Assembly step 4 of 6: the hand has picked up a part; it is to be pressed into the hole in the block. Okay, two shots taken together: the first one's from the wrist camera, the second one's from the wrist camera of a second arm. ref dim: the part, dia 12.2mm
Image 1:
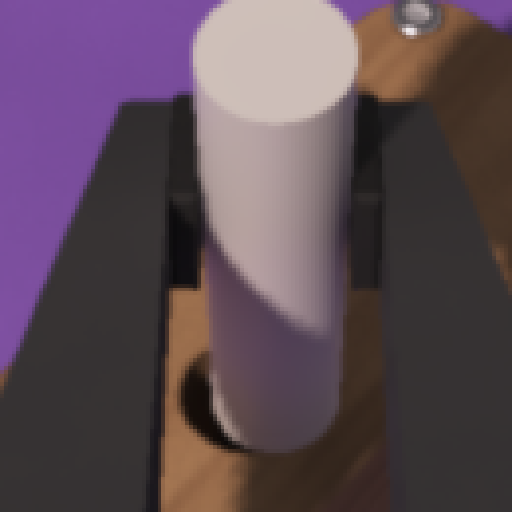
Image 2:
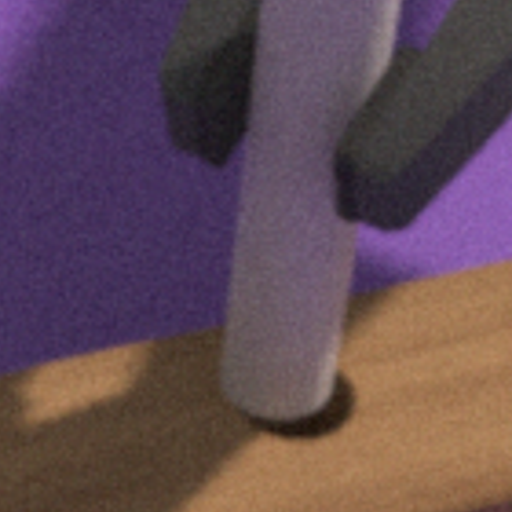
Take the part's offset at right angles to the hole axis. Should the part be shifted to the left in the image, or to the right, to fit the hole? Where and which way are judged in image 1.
It should be shifted to the left.

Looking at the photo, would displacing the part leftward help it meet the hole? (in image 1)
Yes

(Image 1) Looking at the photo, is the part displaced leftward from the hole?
No

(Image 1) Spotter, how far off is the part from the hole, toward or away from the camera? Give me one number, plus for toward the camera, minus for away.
+1 mm

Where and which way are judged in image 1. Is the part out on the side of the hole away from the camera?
No

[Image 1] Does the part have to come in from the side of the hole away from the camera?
No

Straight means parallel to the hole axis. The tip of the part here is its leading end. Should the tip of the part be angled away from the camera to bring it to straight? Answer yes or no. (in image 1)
no

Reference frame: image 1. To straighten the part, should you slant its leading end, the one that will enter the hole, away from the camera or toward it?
toward
